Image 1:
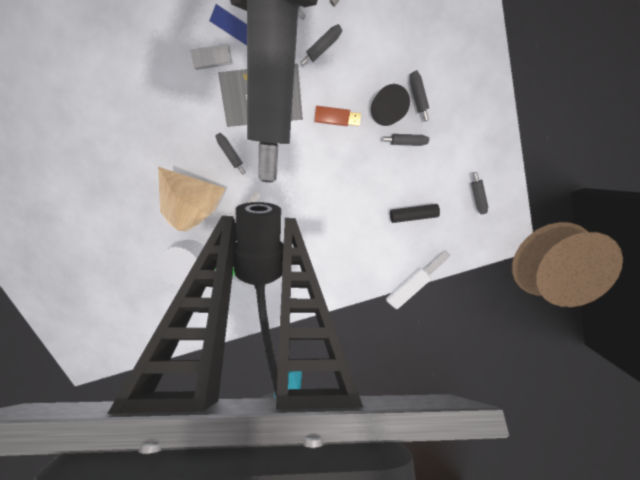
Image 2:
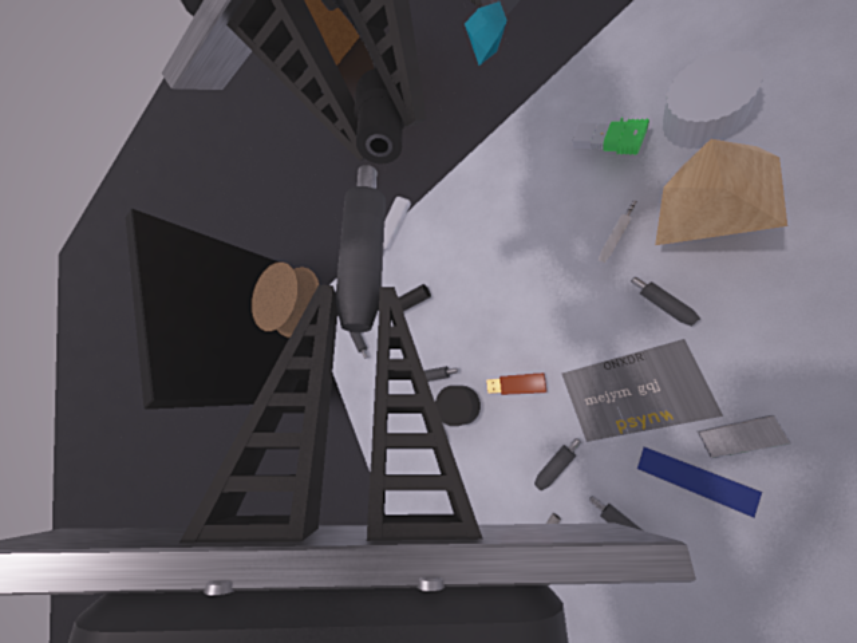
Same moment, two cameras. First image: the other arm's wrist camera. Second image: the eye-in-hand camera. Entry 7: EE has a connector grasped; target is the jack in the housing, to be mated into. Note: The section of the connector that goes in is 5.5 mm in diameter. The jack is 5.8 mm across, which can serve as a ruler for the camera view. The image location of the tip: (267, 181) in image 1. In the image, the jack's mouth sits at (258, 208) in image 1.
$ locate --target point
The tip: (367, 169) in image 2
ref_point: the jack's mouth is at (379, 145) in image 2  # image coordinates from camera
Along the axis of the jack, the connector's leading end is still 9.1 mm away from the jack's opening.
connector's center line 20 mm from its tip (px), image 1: (269, 104)
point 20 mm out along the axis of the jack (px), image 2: (376, 197)
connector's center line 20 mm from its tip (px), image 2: (363, 226)
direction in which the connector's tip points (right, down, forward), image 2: [0.01, -0.94, 0.34]
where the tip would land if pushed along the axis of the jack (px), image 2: (369, 147)
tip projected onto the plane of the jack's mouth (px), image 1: (267, 210)

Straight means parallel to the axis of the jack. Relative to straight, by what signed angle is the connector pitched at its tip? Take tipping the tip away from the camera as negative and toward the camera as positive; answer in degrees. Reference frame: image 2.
+2°

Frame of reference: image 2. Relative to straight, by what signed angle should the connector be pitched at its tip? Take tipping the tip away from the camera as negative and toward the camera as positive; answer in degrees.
-2°

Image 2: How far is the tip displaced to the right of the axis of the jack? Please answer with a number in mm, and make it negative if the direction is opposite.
-3.0

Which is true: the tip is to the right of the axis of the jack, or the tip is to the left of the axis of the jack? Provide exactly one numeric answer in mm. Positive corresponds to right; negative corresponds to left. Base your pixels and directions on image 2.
-3.0

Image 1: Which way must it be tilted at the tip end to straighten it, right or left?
right

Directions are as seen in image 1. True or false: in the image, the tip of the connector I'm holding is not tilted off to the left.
False

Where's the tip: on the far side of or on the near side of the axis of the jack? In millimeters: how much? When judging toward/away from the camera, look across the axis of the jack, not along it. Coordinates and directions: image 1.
1.8 mm to the near side

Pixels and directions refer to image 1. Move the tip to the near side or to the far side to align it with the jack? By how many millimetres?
1.8 mm to the far side
